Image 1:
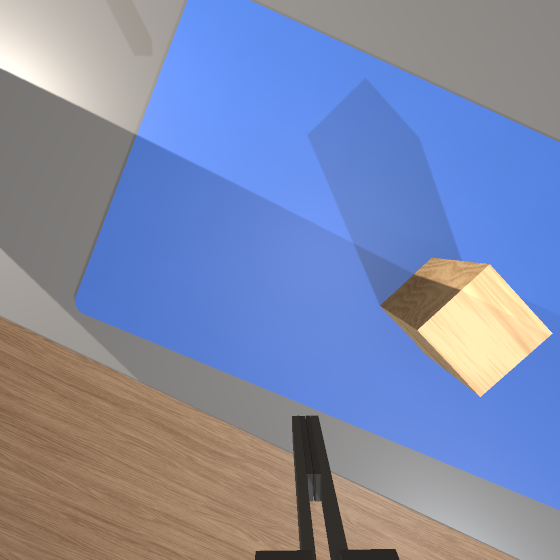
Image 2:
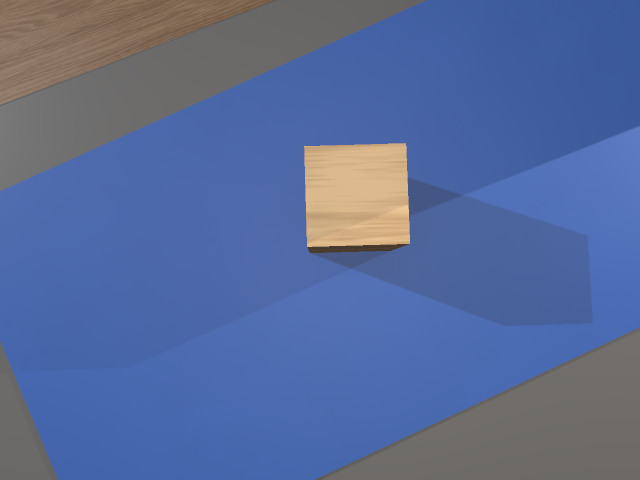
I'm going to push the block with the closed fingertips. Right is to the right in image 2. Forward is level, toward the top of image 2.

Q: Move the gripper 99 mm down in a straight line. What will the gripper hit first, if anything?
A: Nothing
